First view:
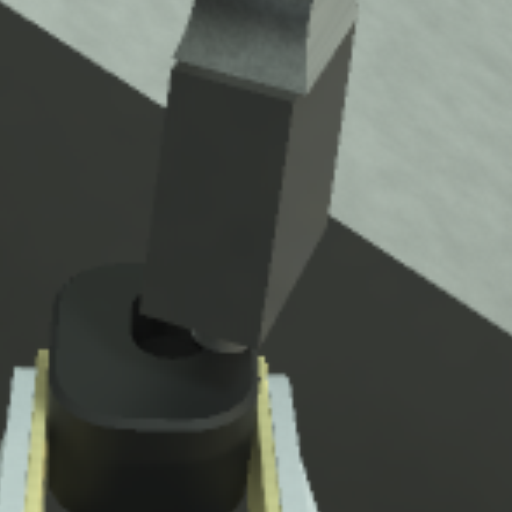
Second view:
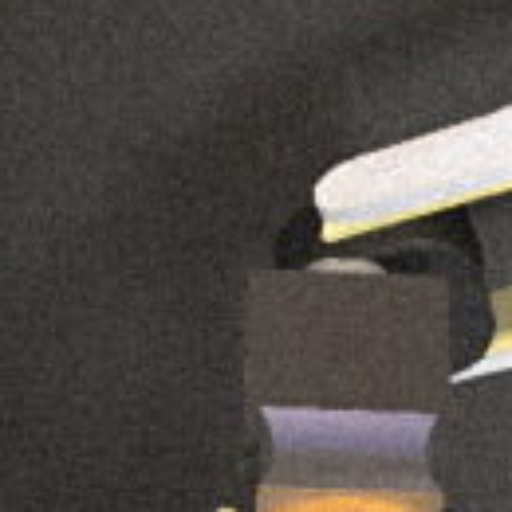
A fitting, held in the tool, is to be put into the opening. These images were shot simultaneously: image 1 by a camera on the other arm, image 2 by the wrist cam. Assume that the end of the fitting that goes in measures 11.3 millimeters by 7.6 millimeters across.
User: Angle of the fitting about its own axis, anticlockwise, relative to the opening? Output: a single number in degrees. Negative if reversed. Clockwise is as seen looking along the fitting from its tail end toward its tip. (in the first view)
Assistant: -23
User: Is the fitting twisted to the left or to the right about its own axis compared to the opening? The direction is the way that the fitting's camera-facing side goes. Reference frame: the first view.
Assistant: left
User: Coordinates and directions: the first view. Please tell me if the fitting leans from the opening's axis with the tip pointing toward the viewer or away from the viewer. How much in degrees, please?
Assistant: 1° toward
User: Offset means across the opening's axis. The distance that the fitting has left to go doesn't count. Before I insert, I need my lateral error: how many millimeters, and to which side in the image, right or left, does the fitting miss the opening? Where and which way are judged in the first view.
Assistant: 6.4 mm, right
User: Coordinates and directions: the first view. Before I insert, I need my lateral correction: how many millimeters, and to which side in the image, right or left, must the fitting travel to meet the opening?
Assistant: 6.4 mm, left
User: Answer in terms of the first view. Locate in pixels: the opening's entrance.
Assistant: [170, 321]
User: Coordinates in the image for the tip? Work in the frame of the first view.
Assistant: [230, 321]
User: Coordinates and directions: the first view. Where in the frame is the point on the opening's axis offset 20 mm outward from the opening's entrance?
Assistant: [181, 170]
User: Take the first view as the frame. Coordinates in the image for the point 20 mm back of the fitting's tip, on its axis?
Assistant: [251, 169]
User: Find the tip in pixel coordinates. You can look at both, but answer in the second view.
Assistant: [344, 284]
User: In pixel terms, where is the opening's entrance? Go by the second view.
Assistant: [360, 322]
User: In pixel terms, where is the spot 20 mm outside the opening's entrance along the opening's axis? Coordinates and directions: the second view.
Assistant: [367, 419]
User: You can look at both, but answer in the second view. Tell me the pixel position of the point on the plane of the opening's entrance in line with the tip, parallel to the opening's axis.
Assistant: [344, 282]
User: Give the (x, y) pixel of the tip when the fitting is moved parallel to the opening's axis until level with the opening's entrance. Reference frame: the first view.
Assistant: [229, 323]
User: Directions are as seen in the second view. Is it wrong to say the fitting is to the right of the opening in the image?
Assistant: Yes
